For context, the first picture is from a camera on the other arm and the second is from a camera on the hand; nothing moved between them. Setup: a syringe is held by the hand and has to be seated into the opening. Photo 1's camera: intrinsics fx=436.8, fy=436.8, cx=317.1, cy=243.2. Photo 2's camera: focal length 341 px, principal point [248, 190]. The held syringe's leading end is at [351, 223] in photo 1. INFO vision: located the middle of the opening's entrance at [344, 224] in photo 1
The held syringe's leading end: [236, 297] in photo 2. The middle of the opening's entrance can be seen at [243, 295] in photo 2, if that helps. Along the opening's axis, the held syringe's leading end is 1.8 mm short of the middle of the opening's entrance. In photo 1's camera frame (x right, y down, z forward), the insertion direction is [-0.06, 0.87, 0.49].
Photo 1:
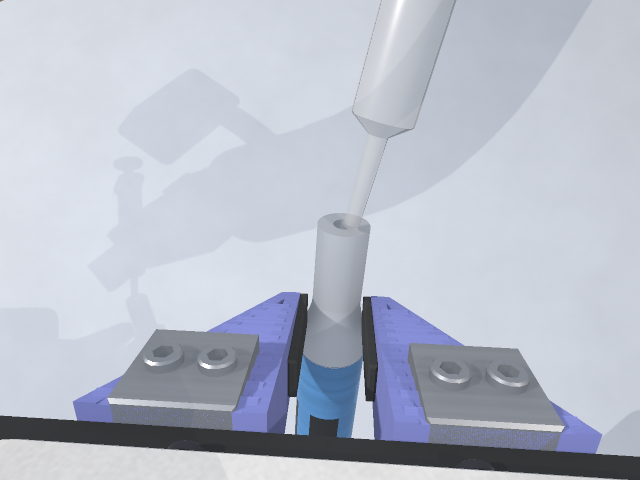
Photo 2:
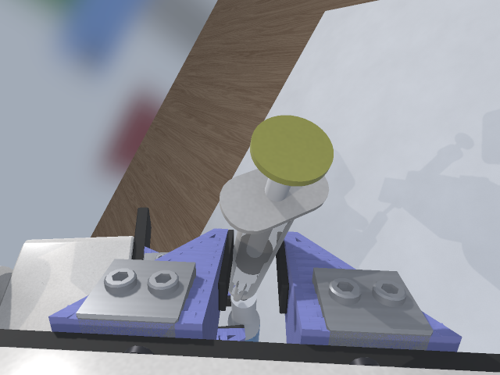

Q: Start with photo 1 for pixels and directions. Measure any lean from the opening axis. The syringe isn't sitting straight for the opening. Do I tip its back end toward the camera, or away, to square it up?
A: Toward
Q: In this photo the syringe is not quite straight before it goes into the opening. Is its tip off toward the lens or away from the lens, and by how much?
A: Toward the lens, 6°
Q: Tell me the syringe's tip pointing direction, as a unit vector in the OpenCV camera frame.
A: [-0.24, 0.89, 0.40]
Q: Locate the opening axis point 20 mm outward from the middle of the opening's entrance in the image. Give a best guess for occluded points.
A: [353, 130]
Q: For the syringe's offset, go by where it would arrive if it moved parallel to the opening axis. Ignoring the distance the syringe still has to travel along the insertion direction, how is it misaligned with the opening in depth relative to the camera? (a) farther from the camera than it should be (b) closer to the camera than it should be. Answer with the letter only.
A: b
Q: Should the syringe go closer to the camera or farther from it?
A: Farther
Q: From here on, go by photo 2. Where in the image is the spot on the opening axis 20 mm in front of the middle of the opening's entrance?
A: [243, 273]
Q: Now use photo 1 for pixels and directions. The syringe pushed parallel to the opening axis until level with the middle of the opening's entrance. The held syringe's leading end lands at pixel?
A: [350, 231]
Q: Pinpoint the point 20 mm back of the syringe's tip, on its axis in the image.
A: [380, 126]
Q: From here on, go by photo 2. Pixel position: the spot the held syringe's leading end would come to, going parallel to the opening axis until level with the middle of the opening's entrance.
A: [237, 299]
